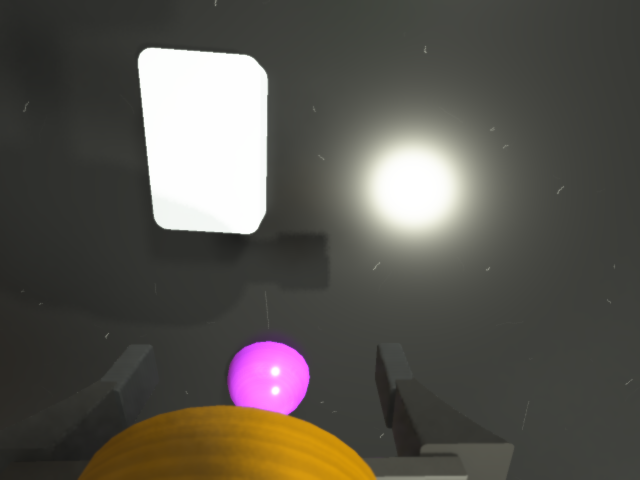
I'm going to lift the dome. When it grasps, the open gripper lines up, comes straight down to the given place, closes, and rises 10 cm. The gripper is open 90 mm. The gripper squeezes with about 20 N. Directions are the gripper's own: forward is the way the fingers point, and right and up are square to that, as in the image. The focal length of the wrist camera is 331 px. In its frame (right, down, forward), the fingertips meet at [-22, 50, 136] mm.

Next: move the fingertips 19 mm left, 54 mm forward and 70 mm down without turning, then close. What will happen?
It slips out of the fingers as they lift.
